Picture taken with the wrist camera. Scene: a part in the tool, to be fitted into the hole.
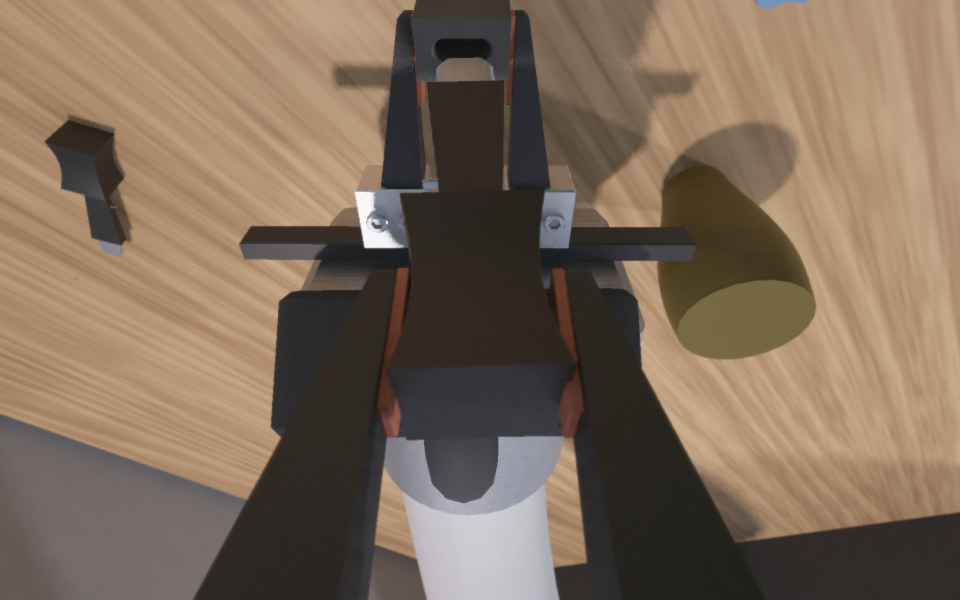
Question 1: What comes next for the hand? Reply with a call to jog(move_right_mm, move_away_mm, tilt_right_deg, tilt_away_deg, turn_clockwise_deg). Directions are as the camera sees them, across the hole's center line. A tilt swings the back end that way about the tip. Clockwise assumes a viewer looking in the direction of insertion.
jog(-0.6, 2.3, -3, -3, 0)
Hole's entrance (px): (462, 51)
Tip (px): (464, 64)
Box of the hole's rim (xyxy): [433, 39, 490, 62]
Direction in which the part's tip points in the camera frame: [-0.04, -0.80, 0.60]
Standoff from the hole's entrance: 0.0111 m
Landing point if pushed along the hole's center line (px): (465, 39)
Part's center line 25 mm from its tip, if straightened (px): (460, 142)
